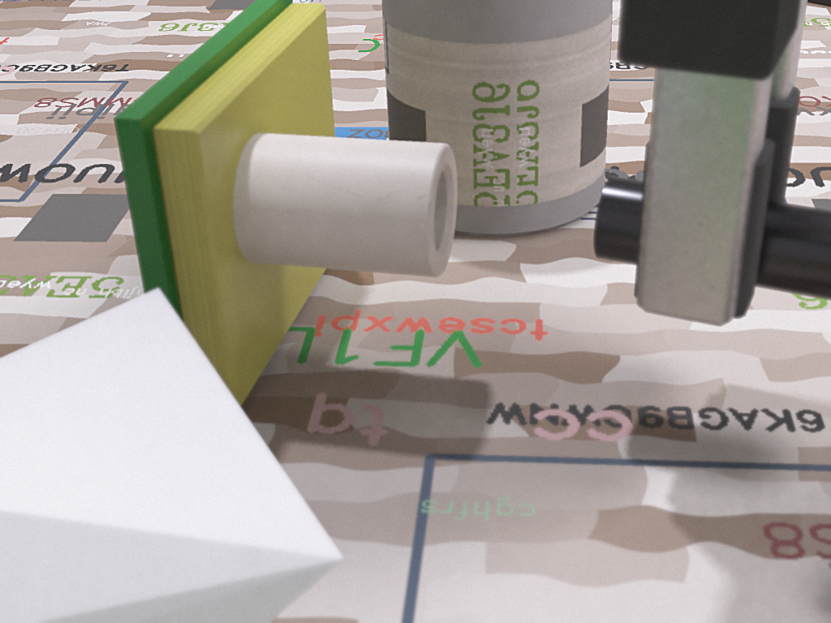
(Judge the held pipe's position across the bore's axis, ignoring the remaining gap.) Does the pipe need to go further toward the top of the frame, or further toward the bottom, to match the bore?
Further toward the bottom

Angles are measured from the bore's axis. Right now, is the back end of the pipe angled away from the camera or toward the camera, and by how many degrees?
Toward the camera, 10 degrees

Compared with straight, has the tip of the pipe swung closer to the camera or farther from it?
farther

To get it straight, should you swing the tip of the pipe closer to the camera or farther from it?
closer

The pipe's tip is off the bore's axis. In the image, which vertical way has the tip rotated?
Up

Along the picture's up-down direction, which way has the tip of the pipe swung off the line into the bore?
Upward

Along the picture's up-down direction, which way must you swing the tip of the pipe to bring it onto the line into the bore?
Downward
